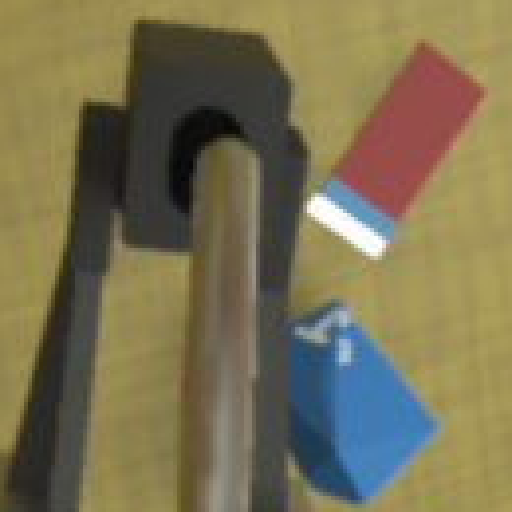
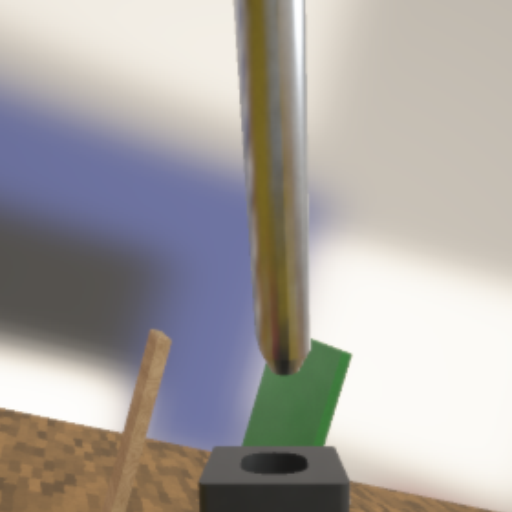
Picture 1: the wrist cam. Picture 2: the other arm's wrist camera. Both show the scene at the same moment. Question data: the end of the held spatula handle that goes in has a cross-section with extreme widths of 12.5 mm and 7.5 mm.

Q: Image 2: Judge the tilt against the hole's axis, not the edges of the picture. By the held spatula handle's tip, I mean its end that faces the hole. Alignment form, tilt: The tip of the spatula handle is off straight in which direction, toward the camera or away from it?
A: The tip is off straight by 25° away from the camera.
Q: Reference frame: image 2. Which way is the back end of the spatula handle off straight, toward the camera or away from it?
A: Toward the camera, by 25°.
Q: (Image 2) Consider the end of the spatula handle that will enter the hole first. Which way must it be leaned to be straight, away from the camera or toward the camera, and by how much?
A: Toward the camera, 25°
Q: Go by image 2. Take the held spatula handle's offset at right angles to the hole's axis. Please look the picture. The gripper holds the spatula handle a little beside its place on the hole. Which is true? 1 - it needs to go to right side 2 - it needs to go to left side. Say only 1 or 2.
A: 2
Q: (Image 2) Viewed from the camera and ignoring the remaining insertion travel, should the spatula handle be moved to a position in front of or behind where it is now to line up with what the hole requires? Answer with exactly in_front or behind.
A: in_front
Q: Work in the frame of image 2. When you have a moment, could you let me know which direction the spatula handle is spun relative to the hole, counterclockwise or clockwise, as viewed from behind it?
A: Counterclockwise
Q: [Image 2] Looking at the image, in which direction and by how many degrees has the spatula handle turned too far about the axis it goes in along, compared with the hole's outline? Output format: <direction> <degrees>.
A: counterclockwise 8
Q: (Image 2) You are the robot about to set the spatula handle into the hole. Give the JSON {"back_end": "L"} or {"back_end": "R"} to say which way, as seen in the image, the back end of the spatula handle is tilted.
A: {"back_end": "L"}
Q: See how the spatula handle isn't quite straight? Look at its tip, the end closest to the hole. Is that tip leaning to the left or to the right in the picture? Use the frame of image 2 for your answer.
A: Right
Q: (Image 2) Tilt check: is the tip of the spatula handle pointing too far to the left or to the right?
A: right
